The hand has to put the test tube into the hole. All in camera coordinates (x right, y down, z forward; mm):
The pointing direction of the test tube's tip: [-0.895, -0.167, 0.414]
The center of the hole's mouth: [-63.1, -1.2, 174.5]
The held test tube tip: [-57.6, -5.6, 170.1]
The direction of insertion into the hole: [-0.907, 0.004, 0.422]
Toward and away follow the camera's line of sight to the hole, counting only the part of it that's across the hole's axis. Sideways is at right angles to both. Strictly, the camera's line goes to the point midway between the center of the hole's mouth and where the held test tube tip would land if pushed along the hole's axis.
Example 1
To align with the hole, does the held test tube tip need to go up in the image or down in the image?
down
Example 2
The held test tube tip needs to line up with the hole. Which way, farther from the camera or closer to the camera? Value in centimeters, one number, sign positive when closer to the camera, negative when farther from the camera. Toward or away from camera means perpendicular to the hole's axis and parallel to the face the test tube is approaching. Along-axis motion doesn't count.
-0.16
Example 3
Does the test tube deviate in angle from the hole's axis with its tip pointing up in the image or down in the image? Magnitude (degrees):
10° up
